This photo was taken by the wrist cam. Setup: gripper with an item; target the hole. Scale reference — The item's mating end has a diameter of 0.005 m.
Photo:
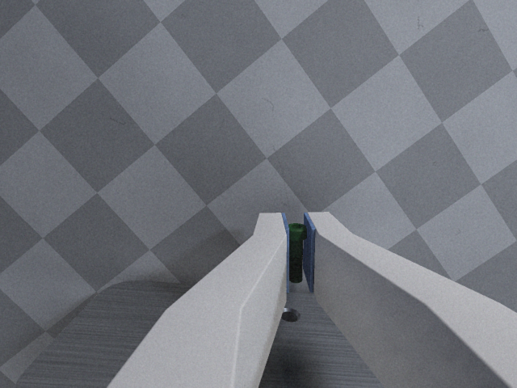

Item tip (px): (295, 280)
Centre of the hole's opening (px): (289, 314)
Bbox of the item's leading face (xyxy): [289, 276, 302, 283]
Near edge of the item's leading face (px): (295, 283)
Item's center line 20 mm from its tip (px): (296, 228)
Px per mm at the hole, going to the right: 2.7
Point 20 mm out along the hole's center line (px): (295, 266)
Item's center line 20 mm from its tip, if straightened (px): (302, 228)
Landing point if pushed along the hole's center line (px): (290, 317)
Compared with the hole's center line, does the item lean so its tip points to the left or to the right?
Right
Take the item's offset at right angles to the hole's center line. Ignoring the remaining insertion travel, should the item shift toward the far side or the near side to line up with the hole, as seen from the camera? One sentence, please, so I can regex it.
It should shift toward the far side.
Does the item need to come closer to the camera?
No.
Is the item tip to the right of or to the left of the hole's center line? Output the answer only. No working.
Right
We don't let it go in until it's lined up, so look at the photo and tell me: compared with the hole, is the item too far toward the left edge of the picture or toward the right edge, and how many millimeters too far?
Toward the right edge, 0.6 mm
